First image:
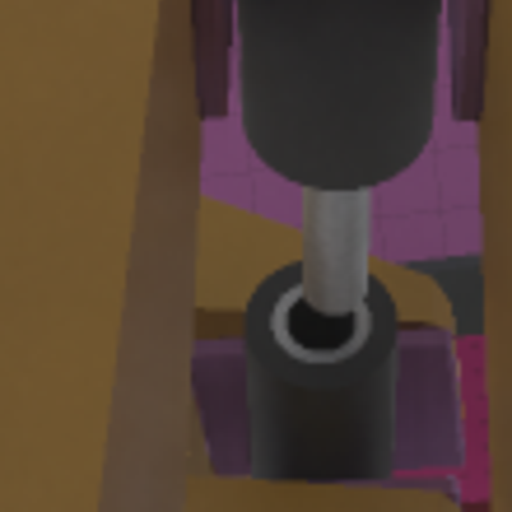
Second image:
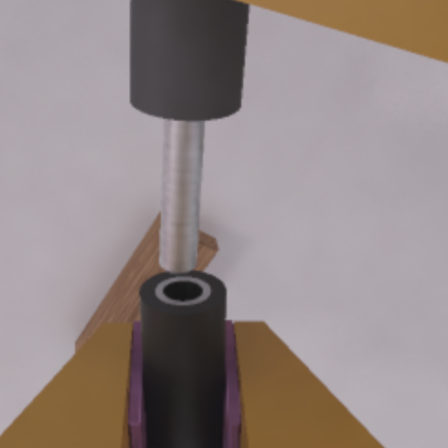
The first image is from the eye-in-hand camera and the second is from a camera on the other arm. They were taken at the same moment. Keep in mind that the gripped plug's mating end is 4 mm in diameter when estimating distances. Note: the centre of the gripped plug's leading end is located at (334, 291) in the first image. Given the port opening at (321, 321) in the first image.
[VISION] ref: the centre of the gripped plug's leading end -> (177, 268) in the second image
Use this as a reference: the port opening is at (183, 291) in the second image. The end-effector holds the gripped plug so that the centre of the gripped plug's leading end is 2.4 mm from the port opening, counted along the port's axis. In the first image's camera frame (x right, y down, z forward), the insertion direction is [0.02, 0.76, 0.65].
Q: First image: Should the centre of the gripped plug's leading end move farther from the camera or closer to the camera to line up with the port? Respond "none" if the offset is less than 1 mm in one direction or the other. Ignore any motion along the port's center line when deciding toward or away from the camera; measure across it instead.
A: none

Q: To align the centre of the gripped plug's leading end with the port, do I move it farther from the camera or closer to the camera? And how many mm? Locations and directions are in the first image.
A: closer, 0.5 mm

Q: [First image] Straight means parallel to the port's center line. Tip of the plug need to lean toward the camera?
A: Yes

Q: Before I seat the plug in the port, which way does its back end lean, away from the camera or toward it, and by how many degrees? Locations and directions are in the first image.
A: Toward the camera, by 3 degrees.

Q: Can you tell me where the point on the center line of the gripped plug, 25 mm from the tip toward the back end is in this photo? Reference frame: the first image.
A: (338, 30)

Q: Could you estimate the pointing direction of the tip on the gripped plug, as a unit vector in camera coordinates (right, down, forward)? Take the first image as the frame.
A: [0.01, 0.72, 0.69]

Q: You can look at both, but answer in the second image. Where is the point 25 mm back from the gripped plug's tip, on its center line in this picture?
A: (189, 24)

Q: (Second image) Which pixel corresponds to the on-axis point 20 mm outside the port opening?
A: (181, 109)

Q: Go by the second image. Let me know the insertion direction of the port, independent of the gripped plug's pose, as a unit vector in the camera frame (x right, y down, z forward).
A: [0.01, 0.81, 0.59]

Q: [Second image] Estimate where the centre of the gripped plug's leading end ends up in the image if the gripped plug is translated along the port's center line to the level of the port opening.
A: (178, 287)

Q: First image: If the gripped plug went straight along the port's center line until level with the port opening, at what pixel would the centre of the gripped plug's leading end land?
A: (334, 314)

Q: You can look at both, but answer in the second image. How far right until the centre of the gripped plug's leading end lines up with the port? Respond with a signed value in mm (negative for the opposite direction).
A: +0.5

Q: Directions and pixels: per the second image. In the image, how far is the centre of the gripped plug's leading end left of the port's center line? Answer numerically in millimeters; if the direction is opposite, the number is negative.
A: +0.5
